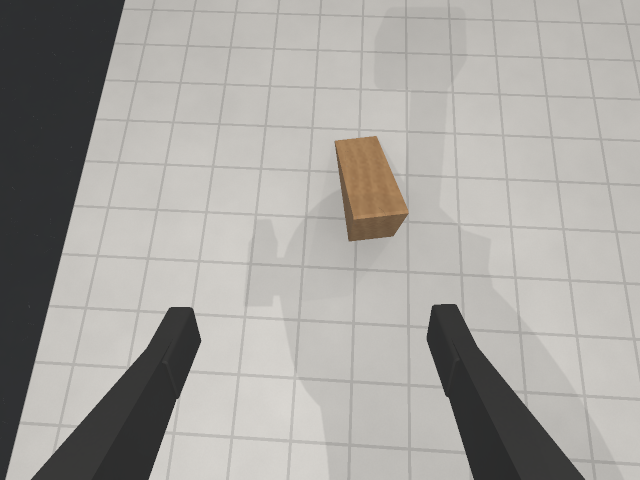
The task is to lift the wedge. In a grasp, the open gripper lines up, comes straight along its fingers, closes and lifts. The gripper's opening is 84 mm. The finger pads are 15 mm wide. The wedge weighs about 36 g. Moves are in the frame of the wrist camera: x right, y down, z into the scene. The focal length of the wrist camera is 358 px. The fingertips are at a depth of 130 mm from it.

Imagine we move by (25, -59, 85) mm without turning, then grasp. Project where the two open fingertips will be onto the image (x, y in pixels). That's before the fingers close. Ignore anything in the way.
(287, 194) and (427, 192)

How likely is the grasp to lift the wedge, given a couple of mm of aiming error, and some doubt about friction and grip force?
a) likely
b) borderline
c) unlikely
a
